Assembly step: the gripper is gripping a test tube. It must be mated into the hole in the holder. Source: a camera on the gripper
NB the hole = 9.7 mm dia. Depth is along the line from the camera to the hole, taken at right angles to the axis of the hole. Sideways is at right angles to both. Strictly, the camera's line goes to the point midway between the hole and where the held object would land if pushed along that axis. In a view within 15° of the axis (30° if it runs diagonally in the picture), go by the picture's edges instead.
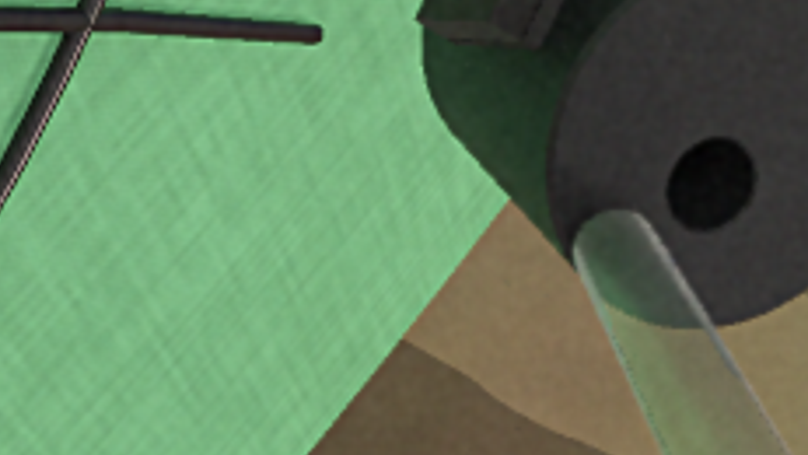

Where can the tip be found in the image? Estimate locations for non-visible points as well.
(613, 246)
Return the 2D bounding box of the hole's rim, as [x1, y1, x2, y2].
[668, 139, 755, 231]
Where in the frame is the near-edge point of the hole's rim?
(681, 157)
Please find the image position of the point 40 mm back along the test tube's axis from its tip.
(714, 436)
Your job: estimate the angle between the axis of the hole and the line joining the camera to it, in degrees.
32 degrees
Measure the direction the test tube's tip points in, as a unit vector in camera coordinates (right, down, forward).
[0.05, -0.16, 0.99]
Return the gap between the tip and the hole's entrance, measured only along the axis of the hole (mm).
1.1 mm
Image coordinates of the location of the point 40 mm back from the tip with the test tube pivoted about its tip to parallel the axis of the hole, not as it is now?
(798, 432)
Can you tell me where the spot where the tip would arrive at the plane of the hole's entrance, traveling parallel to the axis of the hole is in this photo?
(609, 242)
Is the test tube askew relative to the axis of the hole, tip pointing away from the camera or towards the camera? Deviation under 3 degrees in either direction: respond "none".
away
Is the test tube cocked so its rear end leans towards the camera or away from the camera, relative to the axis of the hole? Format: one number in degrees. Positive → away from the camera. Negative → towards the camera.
-8
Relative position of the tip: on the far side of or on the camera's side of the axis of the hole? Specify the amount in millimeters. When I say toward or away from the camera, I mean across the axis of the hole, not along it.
camera's side, 4.7 mm
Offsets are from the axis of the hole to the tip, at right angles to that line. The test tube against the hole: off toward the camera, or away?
toward the camera
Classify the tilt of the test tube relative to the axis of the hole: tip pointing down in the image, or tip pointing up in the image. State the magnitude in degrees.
up, 6 degrees
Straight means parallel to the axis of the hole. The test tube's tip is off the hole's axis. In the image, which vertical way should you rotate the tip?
Down
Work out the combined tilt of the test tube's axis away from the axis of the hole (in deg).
10 degrees
